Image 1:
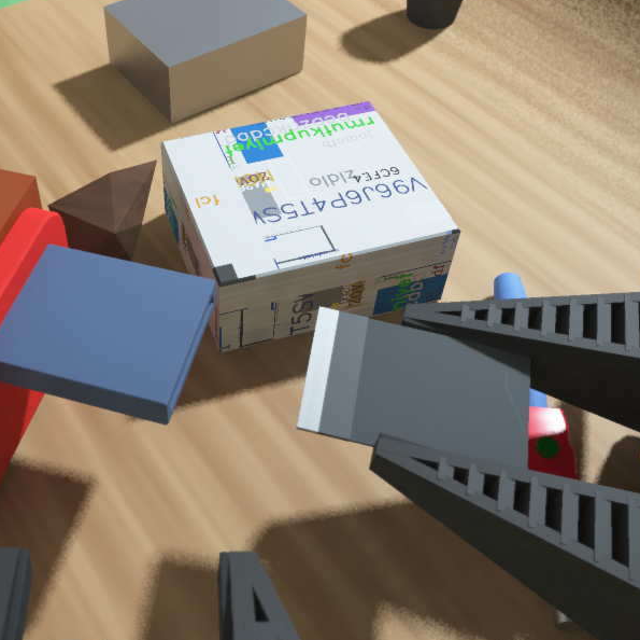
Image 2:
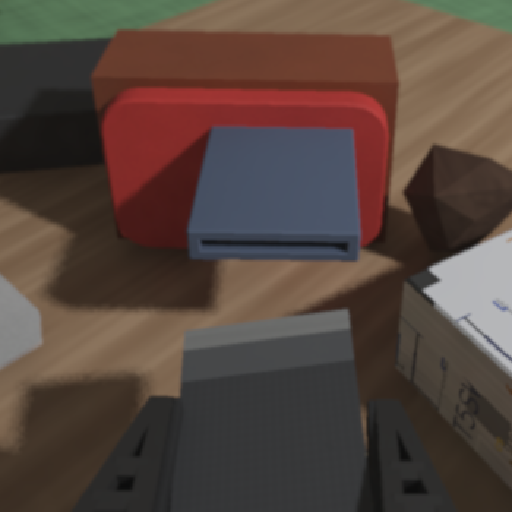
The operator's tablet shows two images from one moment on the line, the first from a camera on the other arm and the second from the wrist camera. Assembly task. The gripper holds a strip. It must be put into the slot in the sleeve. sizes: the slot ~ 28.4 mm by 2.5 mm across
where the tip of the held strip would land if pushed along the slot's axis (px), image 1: (192, 337)
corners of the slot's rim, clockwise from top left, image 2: (200, 241), (347, 243), (346, 253), (200, 250)
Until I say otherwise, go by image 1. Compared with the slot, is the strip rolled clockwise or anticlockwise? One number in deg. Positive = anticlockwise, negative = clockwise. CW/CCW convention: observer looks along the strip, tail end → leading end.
8
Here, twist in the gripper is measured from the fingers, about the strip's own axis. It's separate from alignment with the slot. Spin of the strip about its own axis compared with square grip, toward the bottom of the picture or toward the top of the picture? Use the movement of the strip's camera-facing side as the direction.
down
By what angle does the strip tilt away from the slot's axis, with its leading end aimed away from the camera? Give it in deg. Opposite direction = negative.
-7
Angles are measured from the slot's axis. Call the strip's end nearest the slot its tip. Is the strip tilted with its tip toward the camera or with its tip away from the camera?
It's tilted 7° with its tip toward the camera.
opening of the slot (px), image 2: (273, 247)
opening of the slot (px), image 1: (193, 349)
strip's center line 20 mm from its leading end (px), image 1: (410, 389)
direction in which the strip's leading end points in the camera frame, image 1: [-0.97, -0.22, 0.11]
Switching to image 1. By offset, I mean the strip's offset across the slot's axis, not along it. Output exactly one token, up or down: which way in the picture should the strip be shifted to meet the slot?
down
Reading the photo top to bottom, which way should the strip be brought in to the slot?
Toward the bottom
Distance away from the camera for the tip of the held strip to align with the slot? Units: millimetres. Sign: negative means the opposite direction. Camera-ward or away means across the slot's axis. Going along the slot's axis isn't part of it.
3.1
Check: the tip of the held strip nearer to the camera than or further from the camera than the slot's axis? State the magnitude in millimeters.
3.1 mm nearer
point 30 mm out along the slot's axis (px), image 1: (338, 384)
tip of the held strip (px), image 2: (266, 321)
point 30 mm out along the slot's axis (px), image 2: (264, 367)
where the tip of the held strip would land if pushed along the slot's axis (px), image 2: (274, 231)
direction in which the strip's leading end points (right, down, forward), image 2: [-0.08, -0.63, 0.78]
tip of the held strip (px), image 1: (308, 365)
